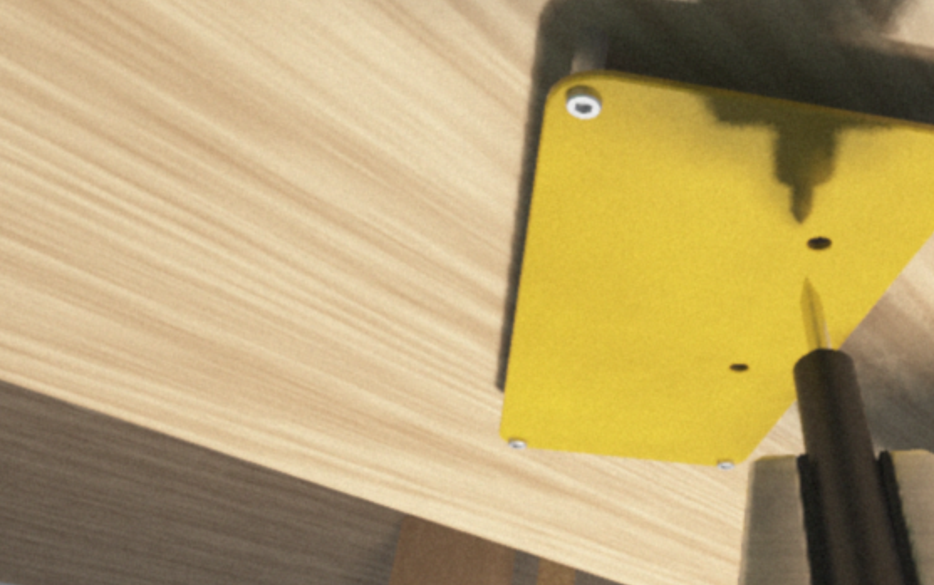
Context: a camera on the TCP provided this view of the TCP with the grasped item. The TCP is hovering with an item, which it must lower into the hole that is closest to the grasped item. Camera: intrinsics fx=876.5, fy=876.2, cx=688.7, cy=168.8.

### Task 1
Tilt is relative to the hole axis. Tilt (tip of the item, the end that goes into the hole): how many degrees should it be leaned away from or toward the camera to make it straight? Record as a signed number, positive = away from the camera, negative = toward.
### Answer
-15.8°

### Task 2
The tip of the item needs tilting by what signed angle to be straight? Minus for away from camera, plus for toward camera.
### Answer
+15.8°

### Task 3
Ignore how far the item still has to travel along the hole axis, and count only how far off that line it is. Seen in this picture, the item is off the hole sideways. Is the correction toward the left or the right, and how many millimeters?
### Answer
Toward the right, 2.7 mm

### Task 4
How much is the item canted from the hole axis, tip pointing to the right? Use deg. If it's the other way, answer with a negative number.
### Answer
-5.2

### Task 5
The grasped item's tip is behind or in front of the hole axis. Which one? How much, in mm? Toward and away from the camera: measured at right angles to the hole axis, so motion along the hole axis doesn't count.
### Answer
3.3 mm in front

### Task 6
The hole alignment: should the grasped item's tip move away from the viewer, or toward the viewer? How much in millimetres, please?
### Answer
3.3 mm away

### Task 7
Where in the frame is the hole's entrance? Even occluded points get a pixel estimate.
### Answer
(819, 244)

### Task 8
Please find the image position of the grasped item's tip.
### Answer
(805, 278)

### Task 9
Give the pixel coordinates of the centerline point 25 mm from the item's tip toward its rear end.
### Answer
(828, 394)

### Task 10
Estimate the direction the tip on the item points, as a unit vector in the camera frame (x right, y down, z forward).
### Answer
[-0.03, -0.59, 0.80]

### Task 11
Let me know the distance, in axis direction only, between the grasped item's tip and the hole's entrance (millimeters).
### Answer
8.7

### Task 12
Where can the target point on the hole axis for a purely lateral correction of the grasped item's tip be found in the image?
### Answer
(822, 286)

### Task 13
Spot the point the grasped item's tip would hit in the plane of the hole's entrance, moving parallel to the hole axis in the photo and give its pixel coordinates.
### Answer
(803, 235)
